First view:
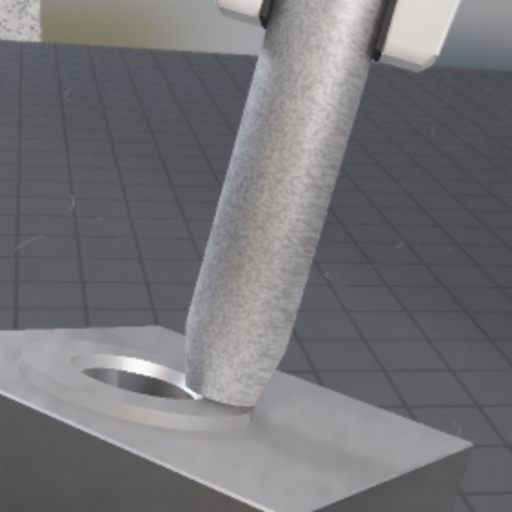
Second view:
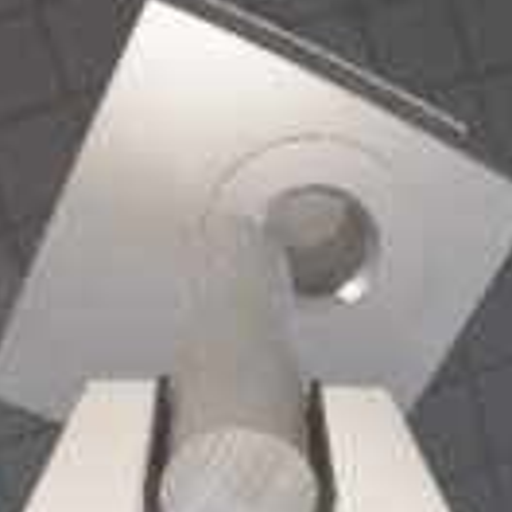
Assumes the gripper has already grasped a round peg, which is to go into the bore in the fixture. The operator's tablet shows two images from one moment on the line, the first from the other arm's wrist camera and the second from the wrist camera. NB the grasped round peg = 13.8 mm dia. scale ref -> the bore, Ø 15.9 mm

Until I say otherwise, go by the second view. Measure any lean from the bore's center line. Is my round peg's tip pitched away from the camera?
No.
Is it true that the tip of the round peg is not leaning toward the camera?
No
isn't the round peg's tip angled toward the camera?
yes
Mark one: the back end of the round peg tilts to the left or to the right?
left
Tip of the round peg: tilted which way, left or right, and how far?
2° to the right
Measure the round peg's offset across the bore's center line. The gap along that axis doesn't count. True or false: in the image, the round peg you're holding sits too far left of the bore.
True
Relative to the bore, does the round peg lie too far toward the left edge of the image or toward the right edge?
It lies too far toward the left edge.
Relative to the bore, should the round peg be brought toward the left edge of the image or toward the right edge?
It should be brought toward the right edge.
